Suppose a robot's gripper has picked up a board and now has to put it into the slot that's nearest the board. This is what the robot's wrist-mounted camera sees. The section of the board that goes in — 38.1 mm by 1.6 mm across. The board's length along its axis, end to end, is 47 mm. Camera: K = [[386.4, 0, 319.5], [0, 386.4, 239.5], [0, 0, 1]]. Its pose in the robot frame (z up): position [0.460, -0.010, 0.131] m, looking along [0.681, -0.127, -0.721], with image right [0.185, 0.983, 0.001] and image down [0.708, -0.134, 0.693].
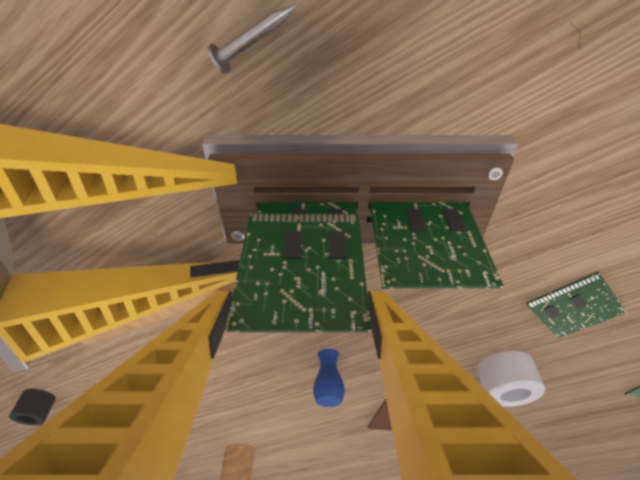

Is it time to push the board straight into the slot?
Yes. It's lined up and straight, so push it straight in.
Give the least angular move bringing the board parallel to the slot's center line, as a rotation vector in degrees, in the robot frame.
[0, 0, 0]
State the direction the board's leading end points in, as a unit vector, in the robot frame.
[0.00, 0.00, -1.00]
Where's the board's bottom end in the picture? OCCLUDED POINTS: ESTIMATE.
(304, 215)
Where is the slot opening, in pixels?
(306, 190)
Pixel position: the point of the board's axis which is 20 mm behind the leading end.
(302, 256)
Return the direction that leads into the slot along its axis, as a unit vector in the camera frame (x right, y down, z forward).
[0.00, -0.69, 0.72]
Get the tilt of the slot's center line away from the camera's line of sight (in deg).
37
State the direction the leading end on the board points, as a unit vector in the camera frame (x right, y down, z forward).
[0.00, -0.69, 0.72]
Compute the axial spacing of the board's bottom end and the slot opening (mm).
15.0
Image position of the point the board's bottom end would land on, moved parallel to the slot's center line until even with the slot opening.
(305, 189)
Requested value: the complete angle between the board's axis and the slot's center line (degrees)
0
